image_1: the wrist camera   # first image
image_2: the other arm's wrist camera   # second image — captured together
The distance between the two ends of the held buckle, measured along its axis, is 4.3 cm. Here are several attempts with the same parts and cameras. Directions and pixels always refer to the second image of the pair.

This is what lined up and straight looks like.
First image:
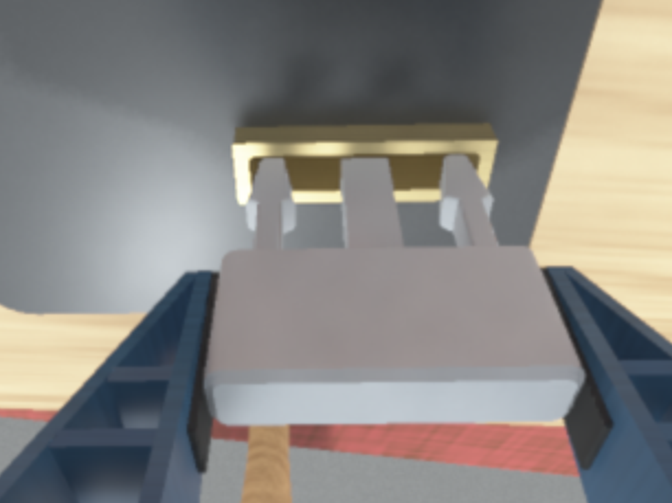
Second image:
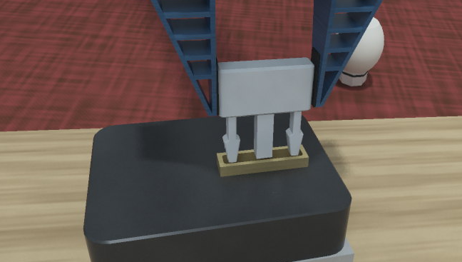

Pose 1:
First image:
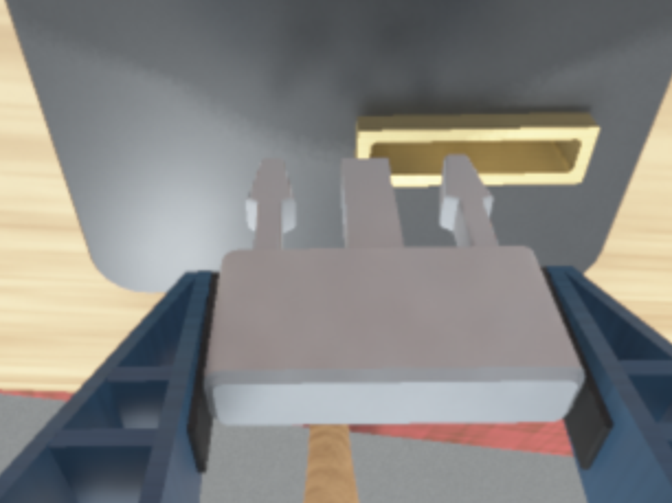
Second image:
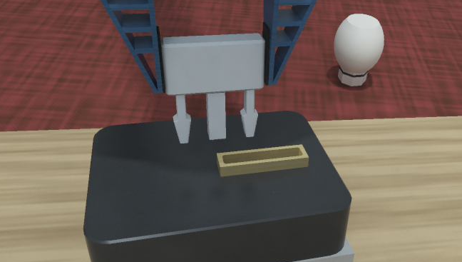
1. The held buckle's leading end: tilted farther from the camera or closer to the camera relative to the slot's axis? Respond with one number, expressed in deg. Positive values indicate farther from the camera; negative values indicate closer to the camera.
0

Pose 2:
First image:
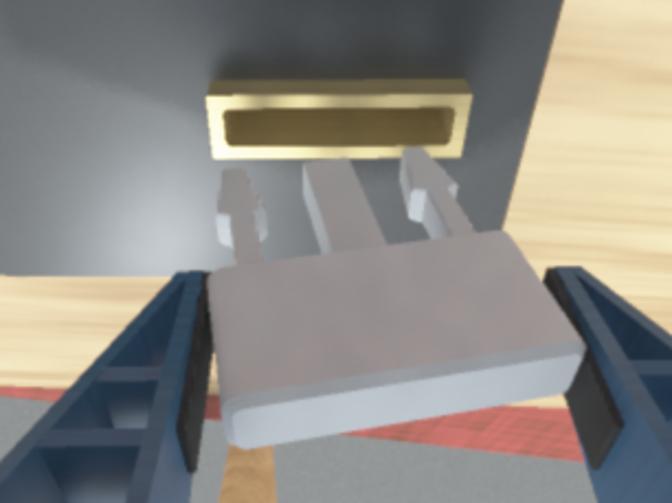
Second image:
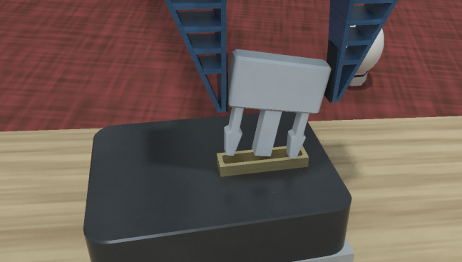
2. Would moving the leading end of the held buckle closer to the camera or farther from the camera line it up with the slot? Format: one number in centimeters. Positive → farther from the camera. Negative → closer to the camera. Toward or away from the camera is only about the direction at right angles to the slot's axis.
0.55
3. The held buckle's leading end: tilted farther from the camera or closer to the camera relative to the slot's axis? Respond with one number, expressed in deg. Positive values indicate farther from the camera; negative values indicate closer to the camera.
-2

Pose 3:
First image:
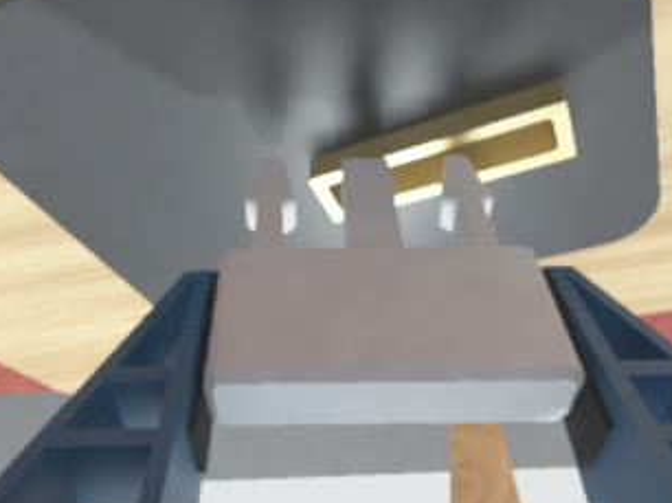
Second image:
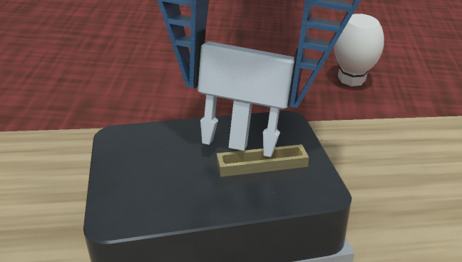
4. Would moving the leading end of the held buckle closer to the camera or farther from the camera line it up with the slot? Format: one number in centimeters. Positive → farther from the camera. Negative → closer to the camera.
-0.29
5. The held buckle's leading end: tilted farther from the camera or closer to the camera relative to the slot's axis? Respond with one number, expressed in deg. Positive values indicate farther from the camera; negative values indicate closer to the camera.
-10

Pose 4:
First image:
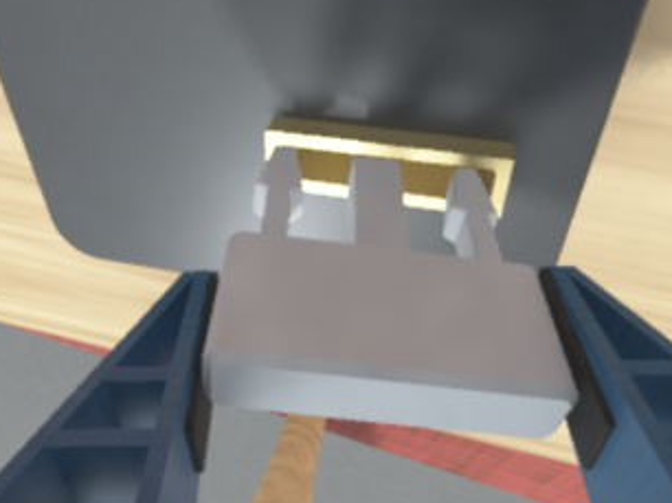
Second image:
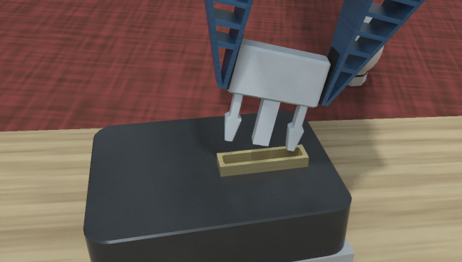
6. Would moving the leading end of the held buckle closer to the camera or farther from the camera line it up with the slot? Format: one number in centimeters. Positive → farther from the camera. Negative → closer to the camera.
-0.27
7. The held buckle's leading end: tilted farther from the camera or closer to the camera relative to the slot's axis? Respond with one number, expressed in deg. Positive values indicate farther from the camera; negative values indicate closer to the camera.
-3
